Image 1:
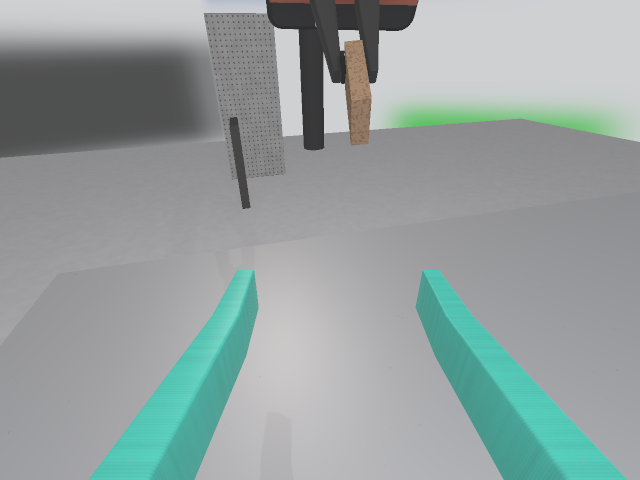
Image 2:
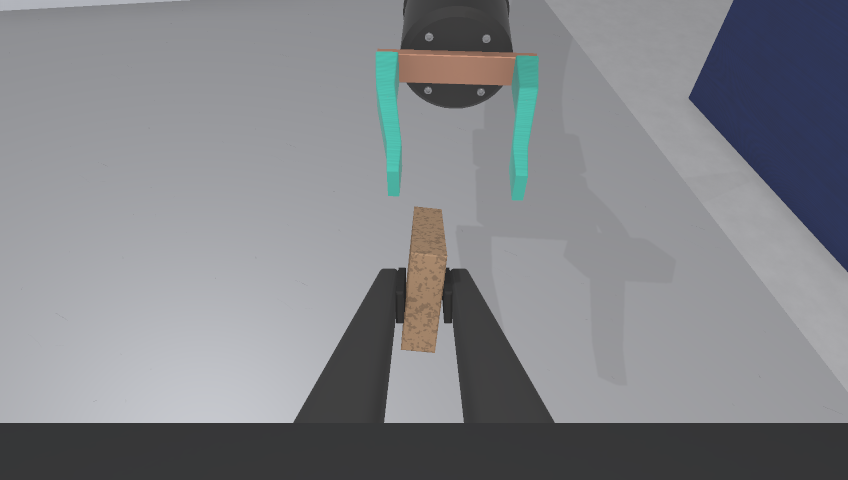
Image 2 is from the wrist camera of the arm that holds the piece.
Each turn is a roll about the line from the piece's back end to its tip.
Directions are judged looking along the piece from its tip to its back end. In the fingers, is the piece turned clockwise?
no
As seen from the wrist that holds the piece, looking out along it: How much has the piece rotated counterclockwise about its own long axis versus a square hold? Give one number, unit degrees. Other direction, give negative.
-6
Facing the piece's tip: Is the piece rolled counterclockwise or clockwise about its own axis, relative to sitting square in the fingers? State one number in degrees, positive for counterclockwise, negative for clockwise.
+6
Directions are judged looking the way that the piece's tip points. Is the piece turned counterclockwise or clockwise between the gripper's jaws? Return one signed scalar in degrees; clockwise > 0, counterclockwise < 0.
+6
